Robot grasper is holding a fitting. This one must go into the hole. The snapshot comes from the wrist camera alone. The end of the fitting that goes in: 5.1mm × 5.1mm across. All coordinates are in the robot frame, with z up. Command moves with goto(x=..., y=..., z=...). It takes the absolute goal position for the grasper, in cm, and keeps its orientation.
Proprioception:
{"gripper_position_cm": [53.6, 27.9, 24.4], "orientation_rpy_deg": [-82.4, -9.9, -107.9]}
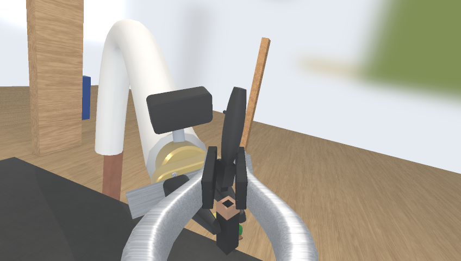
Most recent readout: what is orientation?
[-82.4, -9.9, -107.9]

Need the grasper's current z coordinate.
24.4 cm
